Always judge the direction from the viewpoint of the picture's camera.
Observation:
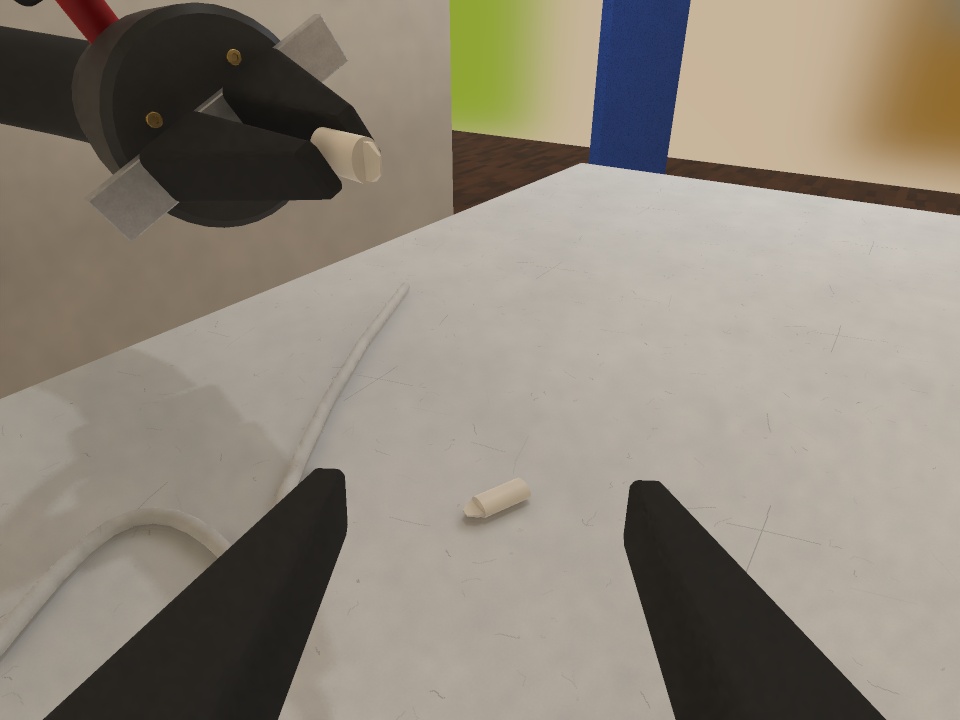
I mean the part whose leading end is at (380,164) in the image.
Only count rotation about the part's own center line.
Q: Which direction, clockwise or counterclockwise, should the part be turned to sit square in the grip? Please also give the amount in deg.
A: 30° counterclockwise
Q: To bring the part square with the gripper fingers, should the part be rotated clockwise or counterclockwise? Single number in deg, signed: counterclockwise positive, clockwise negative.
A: 30
